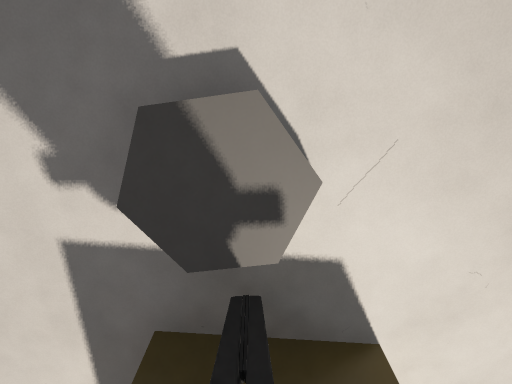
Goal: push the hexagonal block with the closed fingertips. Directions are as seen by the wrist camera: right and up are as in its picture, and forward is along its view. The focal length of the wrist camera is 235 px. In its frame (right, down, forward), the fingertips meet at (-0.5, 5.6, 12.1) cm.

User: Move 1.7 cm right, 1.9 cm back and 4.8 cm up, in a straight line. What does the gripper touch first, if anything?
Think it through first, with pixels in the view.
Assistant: Path of the gripper's tip: (246, 300) to (283, 210)
Height above the table: 1.1 cm to 1.1 cm
After 2.5 cm, a finger hits the hexagonal block at (246, 258).
Answer: The hexagonal block

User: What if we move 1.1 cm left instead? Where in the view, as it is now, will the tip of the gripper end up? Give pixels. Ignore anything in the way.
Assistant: (225, 300)
